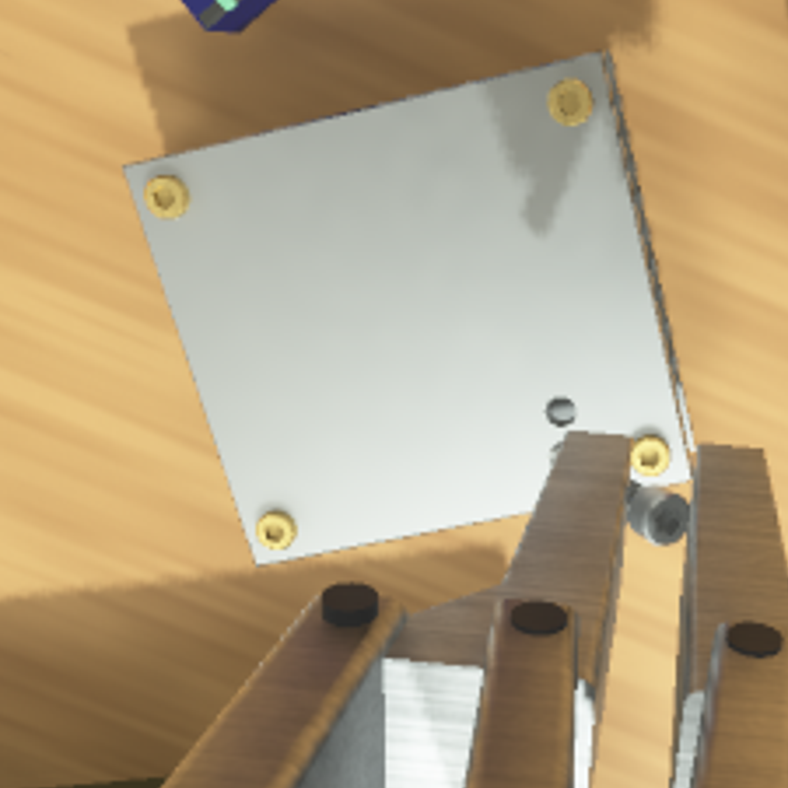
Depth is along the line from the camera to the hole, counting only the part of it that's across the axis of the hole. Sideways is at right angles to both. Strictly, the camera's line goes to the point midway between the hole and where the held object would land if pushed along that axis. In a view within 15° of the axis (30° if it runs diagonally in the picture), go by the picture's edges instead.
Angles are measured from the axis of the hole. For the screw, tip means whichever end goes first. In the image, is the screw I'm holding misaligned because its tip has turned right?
No
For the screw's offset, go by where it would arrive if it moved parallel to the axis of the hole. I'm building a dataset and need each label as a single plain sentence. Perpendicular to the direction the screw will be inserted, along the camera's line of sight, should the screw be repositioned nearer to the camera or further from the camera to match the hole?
It should be repositioned further from the camera.
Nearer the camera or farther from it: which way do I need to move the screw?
Farther from it.
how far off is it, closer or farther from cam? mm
closer, 2.6 mm
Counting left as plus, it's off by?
-2.2 mm
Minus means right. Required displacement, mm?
2.2 mm
